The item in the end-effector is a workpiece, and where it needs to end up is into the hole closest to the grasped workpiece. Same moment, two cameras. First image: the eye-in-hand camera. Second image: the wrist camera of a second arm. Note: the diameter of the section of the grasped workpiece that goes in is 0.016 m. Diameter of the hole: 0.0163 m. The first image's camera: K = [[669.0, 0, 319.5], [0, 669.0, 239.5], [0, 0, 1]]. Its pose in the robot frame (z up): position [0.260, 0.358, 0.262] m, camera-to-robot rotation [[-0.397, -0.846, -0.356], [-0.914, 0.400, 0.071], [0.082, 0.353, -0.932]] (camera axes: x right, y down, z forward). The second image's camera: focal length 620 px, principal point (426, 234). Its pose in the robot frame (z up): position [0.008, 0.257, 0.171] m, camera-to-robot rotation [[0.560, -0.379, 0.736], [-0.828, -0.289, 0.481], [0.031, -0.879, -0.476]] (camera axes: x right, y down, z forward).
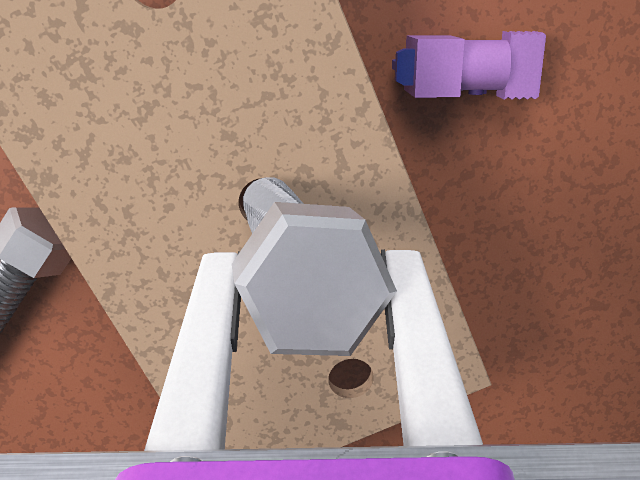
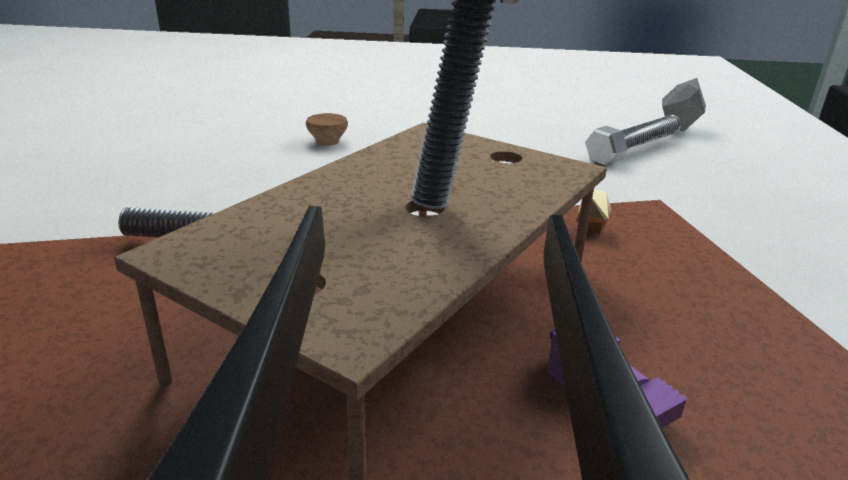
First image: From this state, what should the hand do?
Swing the workpiece's back end 4.7° left and 8.4° away from the camera, pivoting on its leading end. Move the workpiece 1.2 mm left and 1.3 mm away from the camera. Then slide it straight in.

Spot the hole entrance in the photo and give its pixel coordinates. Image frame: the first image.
(264, 202)

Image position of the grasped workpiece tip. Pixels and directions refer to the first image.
(267, 201)

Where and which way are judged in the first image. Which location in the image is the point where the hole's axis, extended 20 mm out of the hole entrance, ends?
(264, 223)

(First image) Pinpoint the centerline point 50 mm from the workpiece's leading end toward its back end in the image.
(286, 233)

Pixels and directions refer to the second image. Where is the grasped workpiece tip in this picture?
(429, 201)

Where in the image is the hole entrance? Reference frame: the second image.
(424, 207)

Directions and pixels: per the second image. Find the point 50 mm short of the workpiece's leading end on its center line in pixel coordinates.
(455, 82)

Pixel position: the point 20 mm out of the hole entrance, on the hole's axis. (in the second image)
(426, 162)

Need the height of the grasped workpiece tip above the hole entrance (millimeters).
3.1 mm

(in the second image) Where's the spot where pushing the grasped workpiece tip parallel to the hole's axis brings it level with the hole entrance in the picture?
(429, 207)

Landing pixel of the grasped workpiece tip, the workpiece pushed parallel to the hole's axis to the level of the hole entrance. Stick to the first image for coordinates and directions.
(267, 198)
